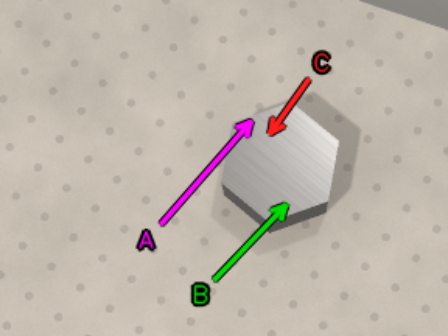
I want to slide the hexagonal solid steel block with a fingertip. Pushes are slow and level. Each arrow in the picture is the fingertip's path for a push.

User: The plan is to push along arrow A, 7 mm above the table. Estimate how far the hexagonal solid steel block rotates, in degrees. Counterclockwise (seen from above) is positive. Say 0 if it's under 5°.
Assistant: -24
